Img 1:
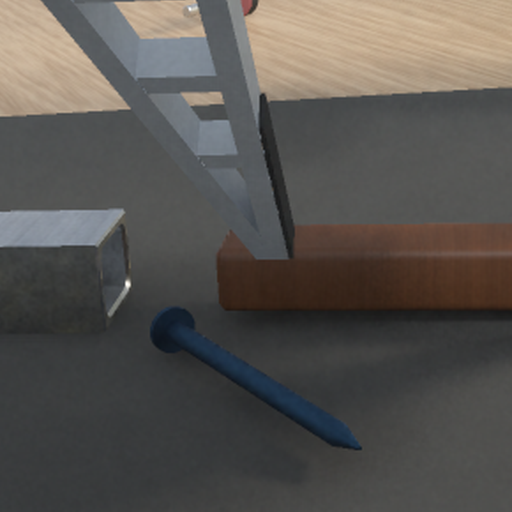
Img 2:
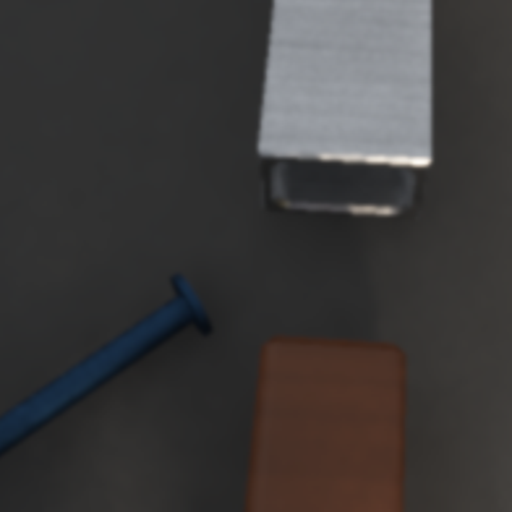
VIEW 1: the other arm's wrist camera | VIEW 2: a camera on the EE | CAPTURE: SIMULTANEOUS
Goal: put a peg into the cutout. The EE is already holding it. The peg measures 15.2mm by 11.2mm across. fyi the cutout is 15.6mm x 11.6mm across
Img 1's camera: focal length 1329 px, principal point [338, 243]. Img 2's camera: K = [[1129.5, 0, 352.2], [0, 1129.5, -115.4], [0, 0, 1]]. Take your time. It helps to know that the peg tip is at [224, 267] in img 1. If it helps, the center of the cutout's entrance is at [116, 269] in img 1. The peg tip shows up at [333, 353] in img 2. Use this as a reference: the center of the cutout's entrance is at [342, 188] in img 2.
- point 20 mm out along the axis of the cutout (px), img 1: [230, 267]
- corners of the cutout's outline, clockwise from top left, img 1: [123, 223], [130, 284], [108, 317], [100, 252]
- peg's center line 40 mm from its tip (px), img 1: [459, 266]
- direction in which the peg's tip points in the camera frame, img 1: [-0.99, 0.01, 0.10]
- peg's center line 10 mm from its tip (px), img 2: [327, 455]
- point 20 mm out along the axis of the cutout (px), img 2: [333, 364]
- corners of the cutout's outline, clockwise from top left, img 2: [275, 162], [412, 170], [405, 213], [277, 205]
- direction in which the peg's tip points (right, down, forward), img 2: [0.05, -0.77, 0.64]
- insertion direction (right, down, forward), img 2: [0.04, -0.76, 0.65]
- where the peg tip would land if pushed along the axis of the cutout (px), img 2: [342, 188]
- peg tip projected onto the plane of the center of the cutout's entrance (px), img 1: [116, 268]

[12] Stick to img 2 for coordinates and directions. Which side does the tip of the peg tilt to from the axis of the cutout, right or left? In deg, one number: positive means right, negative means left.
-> +0.4

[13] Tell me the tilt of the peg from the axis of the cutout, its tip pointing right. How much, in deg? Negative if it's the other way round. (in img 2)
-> +0.4

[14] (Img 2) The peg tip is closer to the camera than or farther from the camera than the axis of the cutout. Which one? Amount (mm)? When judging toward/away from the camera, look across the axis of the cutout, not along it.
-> closer, 0.1 mm

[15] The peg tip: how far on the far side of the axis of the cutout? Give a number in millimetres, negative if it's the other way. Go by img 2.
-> -0.1

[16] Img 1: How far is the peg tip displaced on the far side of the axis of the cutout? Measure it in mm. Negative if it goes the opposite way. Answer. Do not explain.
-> 0.0
